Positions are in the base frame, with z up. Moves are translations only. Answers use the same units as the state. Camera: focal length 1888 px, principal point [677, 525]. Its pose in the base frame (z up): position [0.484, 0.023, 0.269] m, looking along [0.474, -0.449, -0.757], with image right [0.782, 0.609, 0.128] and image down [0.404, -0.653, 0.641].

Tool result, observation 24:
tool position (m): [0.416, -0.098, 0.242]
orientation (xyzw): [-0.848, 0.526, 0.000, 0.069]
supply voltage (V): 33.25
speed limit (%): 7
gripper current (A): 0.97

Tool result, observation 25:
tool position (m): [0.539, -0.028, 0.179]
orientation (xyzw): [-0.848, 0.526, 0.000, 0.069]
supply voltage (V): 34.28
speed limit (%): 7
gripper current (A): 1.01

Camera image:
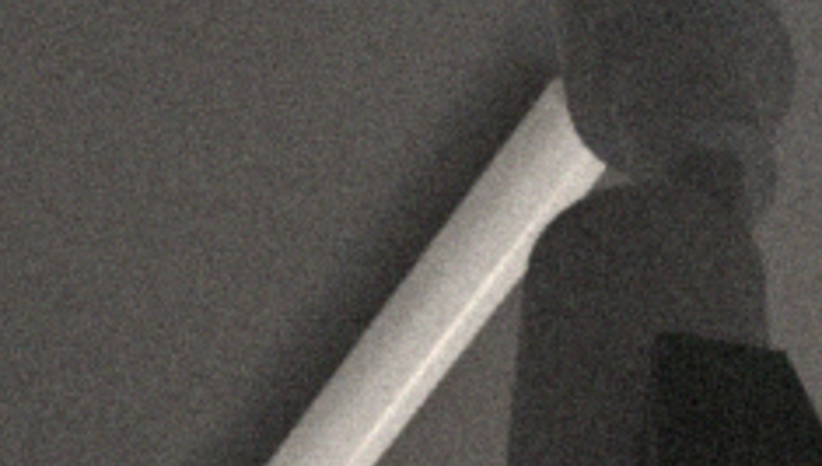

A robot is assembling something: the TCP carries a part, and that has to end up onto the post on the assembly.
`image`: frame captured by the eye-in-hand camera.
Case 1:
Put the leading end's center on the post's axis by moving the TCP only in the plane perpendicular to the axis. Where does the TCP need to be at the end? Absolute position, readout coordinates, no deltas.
[0.547, -0.026, 0.179]
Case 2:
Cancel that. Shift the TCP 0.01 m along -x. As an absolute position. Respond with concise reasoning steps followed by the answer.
Now at [0.539, -0.028, 0.179]
Move by [-0.010, 0.000, 0.000]
x: 0.539 - 0.010 = 0.529
y: -0.028 + 0.000 = -0.028
z: 0.179 + 0.000 = 0.179
So: [0.529, -0.028, 0.179]
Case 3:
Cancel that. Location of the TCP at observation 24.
[0.416, -0.098, 0.242]
